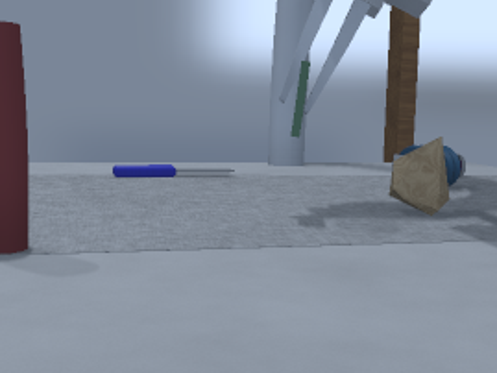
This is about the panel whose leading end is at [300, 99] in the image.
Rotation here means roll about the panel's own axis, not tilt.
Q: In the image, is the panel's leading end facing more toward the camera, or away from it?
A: Toward

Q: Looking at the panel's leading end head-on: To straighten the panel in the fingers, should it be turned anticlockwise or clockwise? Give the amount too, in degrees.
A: 17.5 deg clockwise

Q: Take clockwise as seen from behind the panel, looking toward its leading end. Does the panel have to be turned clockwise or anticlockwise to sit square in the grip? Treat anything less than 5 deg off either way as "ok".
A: Anticlockwise
